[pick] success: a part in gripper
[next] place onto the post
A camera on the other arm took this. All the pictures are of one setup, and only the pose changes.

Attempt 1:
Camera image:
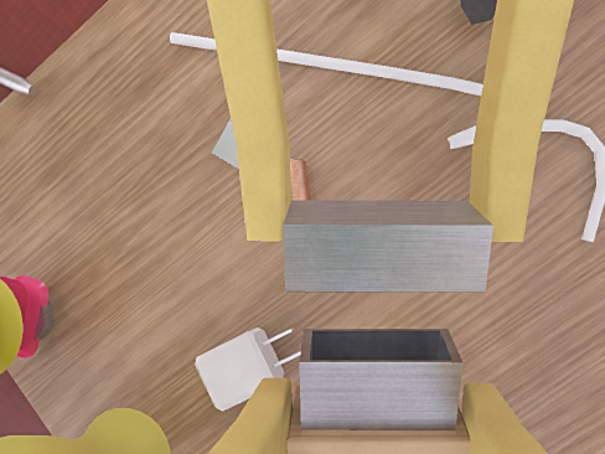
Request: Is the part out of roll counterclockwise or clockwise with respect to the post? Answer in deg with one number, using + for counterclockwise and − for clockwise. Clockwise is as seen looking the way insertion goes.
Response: 0
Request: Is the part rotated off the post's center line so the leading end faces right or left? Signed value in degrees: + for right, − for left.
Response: 0
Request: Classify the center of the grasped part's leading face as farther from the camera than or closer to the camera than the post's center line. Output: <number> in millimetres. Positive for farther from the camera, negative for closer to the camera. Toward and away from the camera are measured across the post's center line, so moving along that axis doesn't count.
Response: 0.0
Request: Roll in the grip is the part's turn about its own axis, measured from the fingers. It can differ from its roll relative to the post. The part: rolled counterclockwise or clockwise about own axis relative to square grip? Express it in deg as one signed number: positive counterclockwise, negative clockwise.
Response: 0
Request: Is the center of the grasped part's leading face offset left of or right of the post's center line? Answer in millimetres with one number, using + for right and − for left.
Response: 0.0
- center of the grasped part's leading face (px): [381, 274]

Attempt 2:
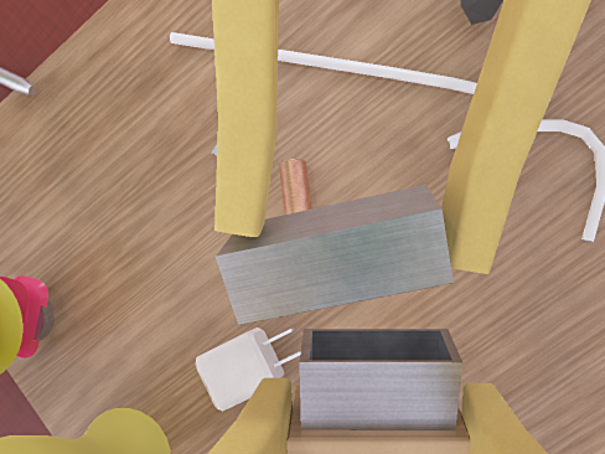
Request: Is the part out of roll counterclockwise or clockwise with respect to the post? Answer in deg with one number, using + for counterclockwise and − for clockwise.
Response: -2
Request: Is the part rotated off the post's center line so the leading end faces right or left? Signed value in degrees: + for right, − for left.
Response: 13
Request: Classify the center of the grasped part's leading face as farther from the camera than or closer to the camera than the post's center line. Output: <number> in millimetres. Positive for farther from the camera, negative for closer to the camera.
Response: -11.4
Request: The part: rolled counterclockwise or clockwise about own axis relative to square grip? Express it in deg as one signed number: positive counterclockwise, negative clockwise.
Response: -4
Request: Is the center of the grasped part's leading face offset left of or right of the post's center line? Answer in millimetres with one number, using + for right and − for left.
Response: -8.7
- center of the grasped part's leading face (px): [344, 283]

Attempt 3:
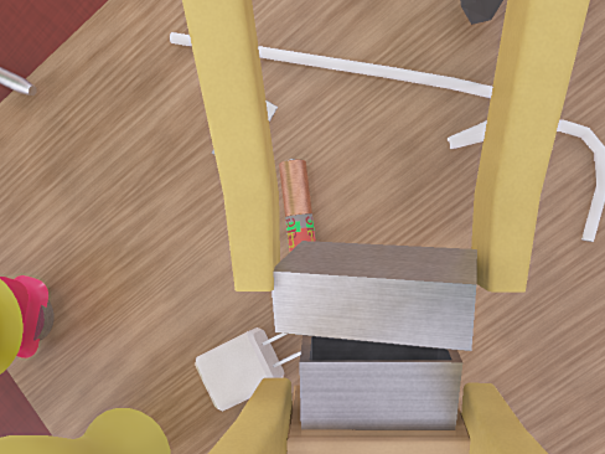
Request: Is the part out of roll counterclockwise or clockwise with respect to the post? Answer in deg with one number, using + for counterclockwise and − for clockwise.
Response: -15
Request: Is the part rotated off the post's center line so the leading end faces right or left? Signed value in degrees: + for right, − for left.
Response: 2
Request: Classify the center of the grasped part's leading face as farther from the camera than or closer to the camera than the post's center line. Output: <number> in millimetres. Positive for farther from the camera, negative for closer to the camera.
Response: -4.2
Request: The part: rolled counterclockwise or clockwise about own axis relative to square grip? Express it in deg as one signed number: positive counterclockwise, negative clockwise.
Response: -15
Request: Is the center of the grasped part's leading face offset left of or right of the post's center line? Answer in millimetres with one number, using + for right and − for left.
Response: -0.4
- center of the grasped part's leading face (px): [377, 319]

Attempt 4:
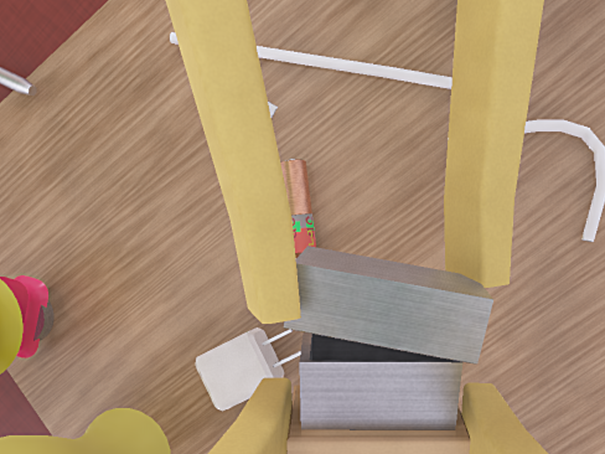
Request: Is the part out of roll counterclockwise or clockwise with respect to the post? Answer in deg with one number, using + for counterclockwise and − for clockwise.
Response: -6
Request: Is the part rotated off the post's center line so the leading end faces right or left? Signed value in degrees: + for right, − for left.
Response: -8
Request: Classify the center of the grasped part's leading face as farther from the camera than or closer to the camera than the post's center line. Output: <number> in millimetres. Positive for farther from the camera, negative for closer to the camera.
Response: -3.1
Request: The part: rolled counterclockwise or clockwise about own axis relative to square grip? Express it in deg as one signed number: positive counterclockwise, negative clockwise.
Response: -26
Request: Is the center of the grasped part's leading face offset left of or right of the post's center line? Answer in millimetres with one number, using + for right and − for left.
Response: 0.2
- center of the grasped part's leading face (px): [379, 330]

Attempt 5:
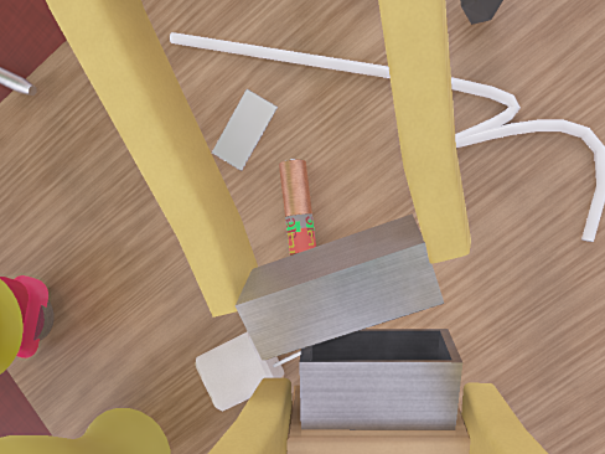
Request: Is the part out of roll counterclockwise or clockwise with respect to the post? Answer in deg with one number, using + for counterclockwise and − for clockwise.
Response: -1
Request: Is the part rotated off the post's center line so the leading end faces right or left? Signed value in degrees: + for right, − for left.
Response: 20
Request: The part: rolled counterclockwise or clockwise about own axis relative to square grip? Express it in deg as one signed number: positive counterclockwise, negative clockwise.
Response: 12
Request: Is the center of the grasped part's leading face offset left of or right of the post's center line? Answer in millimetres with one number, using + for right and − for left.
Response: -7.5
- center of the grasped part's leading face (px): [350, 311]
